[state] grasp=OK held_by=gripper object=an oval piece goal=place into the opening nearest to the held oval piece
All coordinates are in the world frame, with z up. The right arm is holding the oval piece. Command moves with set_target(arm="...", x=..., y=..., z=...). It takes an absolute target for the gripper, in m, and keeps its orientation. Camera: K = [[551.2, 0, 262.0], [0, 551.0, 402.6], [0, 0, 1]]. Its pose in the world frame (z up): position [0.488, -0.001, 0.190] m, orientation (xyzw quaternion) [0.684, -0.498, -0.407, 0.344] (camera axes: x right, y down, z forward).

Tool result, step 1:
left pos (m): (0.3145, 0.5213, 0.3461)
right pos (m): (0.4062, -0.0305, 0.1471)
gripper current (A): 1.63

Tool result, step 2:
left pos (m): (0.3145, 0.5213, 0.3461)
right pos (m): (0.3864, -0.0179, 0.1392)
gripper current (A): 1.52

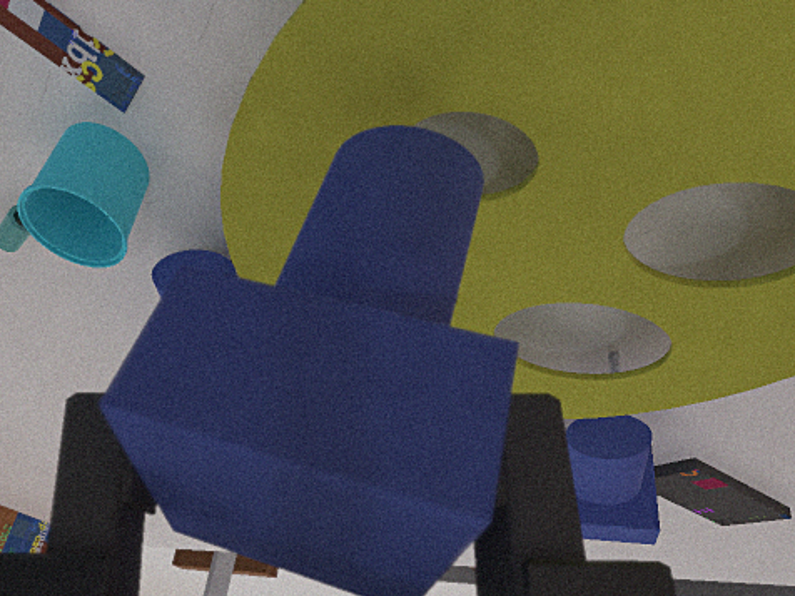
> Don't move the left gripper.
set_target(arm="left", x=0.3145, y=0.5213, z=0.3461)

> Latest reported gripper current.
1.52 A

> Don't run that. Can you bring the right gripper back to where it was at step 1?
set_target(arm="right", x=0.4062, y=-0.0305, z=0.1471)
